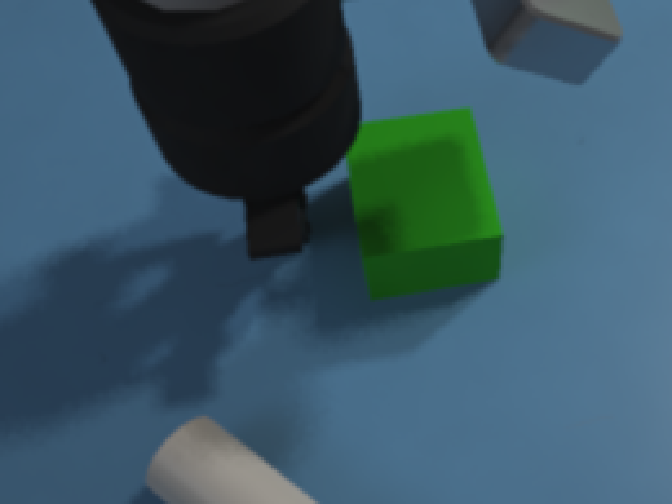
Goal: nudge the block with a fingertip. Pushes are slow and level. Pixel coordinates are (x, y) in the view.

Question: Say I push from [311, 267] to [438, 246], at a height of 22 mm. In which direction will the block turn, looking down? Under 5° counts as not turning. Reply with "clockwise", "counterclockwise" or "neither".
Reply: counterclockwise
